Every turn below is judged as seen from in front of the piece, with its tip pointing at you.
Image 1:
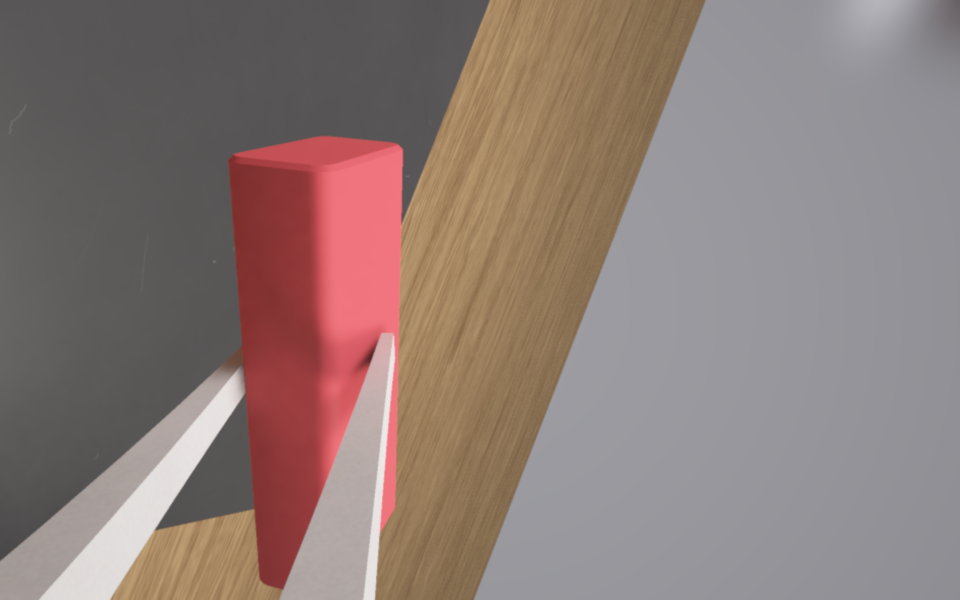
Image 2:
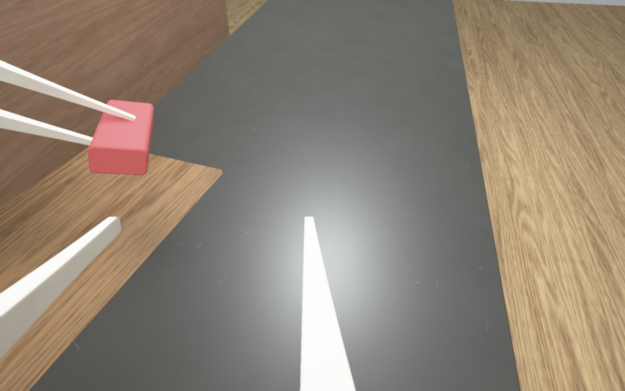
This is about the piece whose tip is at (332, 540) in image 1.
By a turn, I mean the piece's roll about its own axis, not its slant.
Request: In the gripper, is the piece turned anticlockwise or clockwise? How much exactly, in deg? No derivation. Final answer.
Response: 14.9 degrees anticlockwise
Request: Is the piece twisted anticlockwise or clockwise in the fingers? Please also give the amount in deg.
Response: 14.9 degrees anticlockwise
